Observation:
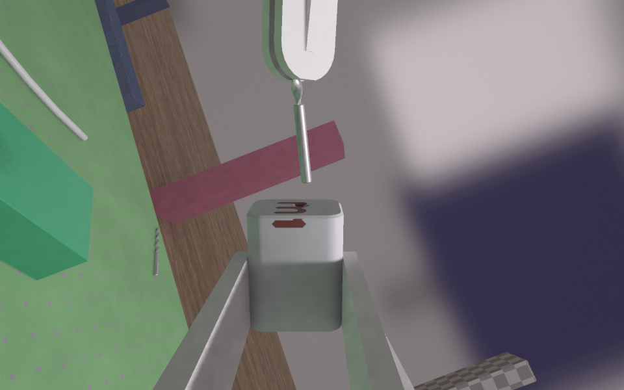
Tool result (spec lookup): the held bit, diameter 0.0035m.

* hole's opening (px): x=301, y=204
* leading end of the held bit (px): x=306, y=182
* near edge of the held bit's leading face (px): x=306, y=183
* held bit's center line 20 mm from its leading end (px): x=300, y=122
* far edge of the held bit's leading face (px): x=306, y=180
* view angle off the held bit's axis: 75°
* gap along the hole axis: 1 mm
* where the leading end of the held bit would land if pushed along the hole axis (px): x=306, y=186
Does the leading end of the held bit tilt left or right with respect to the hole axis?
right
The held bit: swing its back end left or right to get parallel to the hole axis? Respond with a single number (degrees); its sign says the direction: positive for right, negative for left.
6
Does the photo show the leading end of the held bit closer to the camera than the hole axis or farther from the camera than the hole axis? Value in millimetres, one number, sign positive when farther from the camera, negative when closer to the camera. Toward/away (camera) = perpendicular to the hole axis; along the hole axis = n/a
26
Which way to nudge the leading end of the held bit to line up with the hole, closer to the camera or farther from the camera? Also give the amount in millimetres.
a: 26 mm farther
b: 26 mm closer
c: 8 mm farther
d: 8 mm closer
b
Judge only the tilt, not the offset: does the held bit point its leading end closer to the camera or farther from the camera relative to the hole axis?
farther
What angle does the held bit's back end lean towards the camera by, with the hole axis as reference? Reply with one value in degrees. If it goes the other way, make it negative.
5
